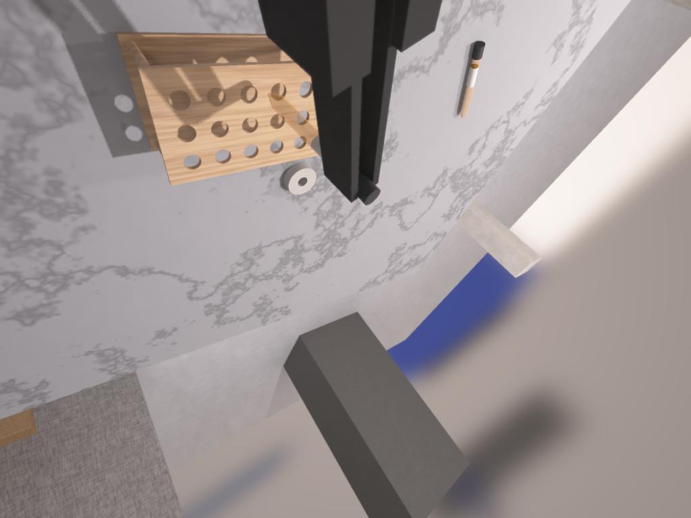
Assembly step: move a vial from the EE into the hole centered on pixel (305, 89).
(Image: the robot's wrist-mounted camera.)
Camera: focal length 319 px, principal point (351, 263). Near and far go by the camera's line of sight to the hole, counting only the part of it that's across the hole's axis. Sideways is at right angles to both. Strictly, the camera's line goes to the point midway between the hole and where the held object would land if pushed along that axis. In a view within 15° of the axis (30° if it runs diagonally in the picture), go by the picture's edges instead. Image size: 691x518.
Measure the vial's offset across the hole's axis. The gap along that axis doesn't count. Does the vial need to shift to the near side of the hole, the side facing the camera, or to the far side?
far
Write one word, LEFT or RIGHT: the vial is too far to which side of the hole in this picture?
LEFT
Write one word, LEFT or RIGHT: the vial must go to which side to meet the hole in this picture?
RIGHT
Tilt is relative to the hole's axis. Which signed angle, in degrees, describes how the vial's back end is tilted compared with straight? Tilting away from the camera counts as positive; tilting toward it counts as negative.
+11°
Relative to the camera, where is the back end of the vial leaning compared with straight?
Away from the camera
